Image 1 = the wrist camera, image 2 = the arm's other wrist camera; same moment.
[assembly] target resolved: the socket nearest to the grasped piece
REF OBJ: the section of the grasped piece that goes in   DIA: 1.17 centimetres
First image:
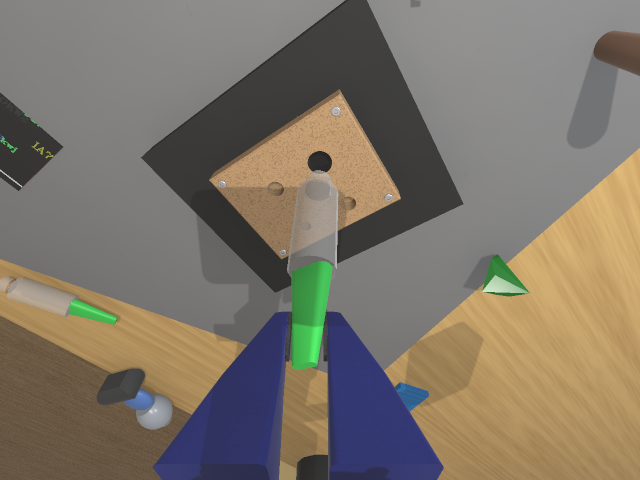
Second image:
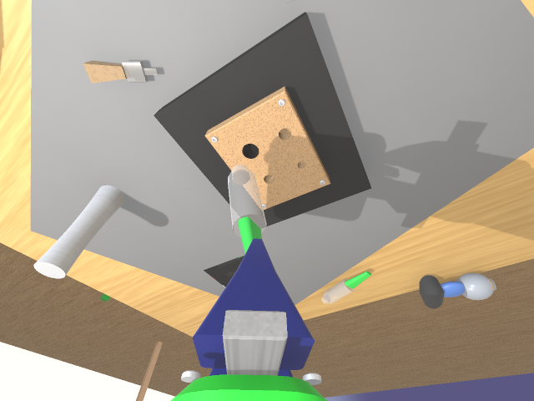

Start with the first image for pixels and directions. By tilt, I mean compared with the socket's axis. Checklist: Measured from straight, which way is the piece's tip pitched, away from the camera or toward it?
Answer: The tip is pitched 13° toward the camera.

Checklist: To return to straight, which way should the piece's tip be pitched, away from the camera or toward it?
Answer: The tip should be pitched 13° away from the camera.

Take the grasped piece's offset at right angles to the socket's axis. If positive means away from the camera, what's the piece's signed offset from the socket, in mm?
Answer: -4.5 mm
